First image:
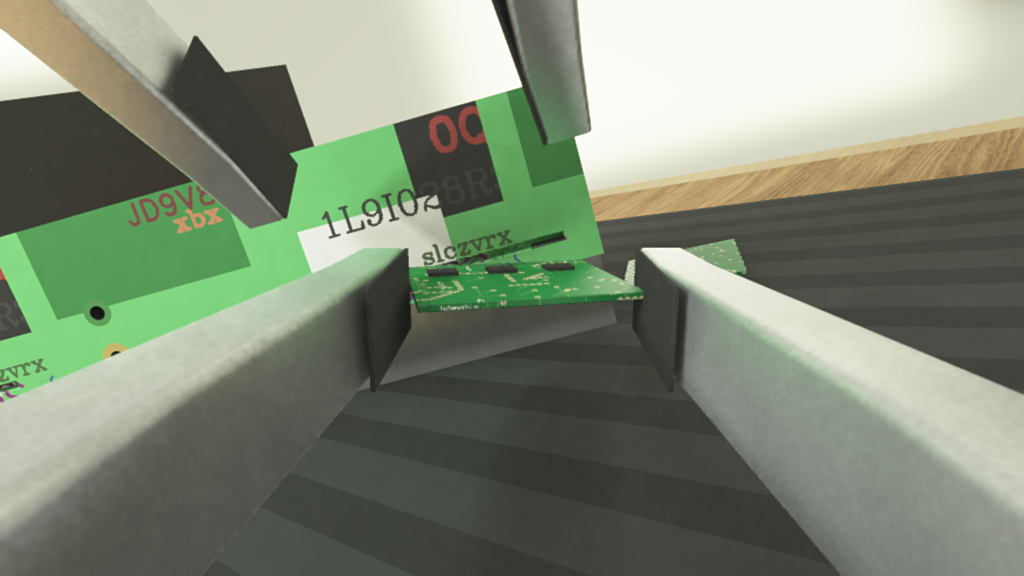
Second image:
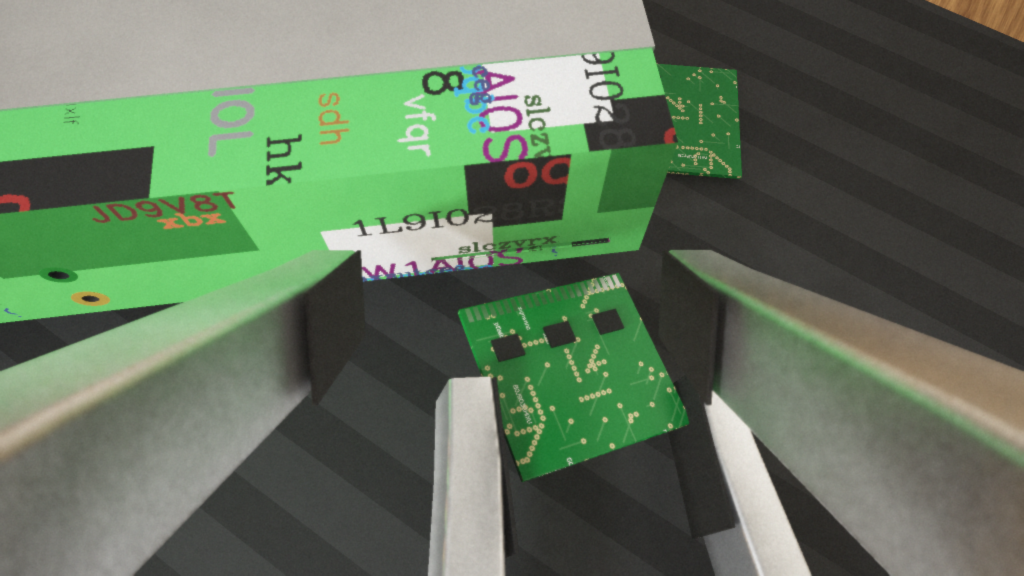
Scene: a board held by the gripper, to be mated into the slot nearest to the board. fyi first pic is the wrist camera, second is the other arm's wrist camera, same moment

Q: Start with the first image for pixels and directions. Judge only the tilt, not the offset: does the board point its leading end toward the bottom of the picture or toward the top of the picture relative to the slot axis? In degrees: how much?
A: 3° down
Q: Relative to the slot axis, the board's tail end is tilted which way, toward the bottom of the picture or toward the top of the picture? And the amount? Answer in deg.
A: 3° up
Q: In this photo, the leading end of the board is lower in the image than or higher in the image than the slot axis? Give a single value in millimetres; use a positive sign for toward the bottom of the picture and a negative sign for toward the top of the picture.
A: 0
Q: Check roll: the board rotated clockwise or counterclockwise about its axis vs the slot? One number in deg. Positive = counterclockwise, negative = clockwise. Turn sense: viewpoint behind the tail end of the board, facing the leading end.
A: -15
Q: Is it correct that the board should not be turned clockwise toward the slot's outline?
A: Yes
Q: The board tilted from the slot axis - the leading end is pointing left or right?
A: left
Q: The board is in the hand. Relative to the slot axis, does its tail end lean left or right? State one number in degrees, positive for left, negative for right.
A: -13
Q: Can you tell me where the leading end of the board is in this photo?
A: [494, 266]
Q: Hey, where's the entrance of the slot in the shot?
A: [483, 257]
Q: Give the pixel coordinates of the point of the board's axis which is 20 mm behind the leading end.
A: [511, 280]
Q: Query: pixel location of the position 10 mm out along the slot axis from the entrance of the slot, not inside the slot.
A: [481, 265]
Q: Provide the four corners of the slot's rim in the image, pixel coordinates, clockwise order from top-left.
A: [402, 275], [563, 231], [565, 238], [404, 282]
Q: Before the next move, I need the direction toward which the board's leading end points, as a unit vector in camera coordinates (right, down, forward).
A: [-0.23, -0.19, 0.96]
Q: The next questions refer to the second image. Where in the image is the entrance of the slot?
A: [521, 250]
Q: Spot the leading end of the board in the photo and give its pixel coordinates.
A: [541, 291]
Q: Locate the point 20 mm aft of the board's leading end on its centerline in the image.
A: [572, 362]
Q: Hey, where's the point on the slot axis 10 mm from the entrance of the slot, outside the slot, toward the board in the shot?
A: [526, 284]
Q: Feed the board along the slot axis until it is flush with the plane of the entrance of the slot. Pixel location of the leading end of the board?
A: [535, 249]
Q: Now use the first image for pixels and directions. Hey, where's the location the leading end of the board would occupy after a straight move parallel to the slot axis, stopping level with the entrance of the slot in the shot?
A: [496, 256]
